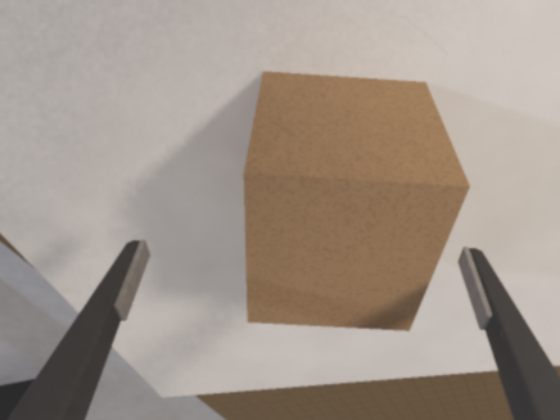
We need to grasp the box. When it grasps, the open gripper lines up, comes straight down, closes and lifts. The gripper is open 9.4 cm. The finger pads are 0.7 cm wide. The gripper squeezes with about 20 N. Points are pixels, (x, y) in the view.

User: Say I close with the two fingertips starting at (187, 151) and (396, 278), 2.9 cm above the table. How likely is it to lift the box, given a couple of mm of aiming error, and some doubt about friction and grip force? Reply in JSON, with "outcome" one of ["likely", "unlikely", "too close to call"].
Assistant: {"outcome": "too close to call"}
